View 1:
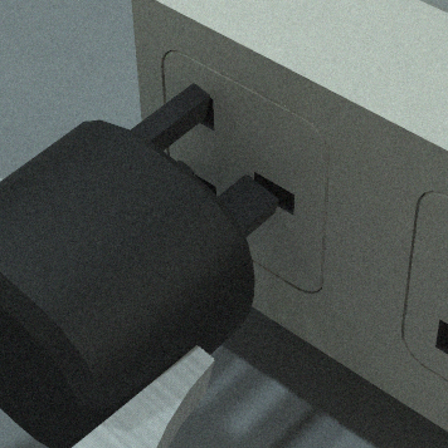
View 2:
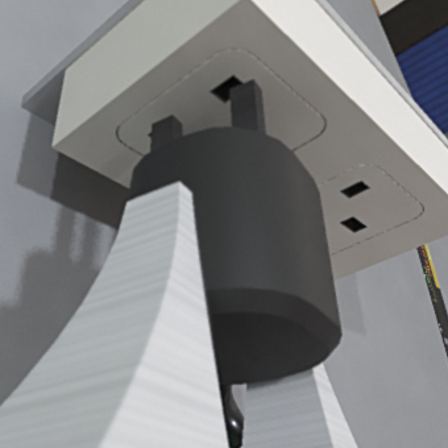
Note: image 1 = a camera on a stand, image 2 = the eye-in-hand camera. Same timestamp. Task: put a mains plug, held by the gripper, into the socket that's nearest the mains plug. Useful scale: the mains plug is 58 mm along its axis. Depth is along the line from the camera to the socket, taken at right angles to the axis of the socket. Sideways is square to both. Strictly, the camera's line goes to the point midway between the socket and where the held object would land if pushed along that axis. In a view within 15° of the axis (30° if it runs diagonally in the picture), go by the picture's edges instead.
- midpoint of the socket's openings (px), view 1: (242, 175)
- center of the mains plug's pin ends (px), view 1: (231, 167)
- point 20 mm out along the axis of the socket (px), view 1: (169, 235)
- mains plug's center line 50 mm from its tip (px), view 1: (34, 327)
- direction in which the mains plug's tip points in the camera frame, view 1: [0.67, -0.55, 0.50]
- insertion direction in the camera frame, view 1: [0.67, -0.55, 0.50]
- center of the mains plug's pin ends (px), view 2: (225, 128)
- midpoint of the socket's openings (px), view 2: (222, 131)
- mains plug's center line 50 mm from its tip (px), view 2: (233, 314)
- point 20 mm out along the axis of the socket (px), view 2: (224, 194)
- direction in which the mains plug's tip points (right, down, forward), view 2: [-0.07, -0.83, 0.56]
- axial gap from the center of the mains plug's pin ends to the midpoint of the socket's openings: 1.6 mm
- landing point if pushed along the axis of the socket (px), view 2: (225, 124)
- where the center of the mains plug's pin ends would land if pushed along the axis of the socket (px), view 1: (237, 163)

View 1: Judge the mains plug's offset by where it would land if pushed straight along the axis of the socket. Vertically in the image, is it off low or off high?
High

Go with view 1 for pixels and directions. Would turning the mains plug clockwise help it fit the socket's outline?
No.

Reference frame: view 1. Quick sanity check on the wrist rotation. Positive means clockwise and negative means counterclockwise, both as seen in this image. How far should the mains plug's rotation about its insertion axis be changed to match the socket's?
-12°

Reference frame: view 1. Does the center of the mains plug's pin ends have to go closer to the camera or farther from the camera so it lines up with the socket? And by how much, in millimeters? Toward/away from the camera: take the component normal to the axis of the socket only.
farther, 1.1 mm

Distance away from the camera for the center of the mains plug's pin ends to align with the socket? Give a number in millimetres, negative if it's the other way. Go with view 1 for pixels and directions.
1.1

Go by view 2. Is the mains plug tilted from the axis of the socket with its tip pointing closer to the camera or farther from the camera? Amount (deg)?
0°
